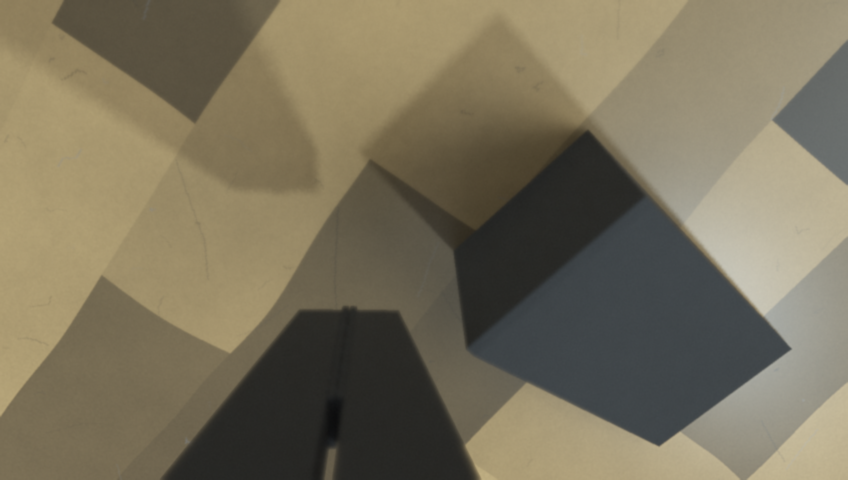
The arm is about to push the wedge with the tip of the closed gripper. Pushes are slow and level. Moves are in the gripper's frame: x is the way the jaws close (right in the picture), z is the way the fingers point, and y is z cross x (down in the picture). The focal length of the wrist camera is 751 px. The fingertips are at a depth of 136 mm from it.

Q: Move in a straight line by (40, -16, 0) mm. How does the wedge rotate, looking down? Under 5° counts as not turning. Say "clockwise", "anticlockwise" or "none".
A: clockwise
